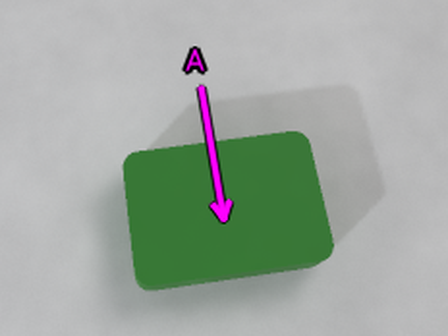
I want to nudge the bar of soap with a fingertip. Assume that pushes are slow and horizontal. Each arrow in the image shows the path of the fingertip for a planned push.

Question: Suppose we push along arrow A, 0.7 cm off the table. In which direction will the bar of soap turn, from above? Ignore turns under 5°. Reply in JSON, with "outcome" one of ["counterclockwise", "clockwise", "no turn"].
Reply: {"outcome": "no turn"}
